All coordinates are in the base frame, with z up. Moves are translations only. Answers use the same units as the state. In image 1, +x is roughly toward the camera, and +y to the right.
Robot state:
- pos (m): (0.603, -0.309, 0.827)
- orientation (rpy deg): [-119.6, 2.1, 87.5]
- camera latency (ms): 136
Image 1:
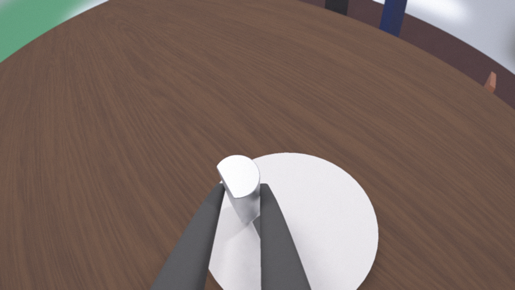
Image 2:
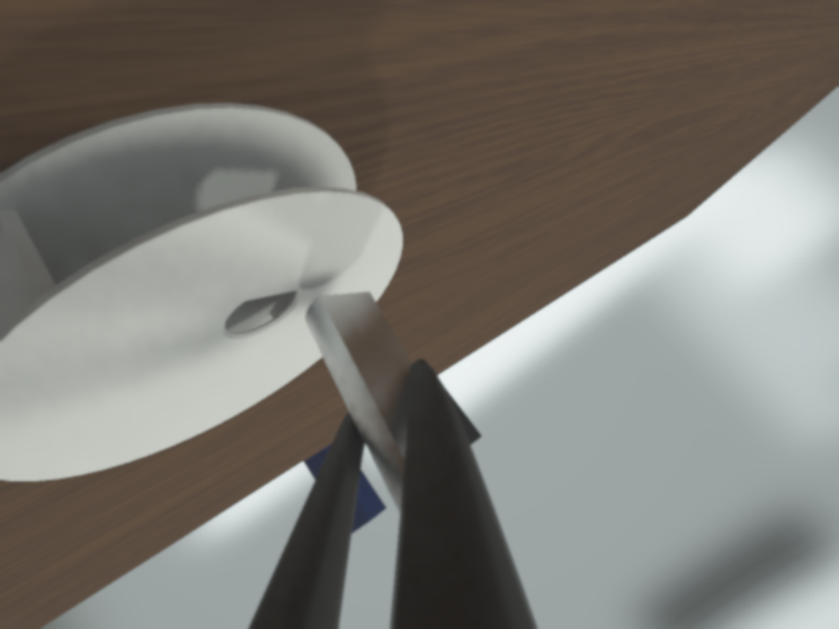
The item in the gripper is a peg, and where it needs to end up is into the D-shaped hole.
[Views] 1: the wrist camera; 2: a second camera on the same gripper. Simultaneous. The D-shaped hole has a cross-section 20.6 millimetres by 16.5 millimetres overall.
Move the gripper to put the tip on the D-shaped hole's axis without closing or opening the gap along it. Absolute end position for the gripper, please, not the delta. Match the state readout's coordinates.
(0.614, -0.296, 0.827)
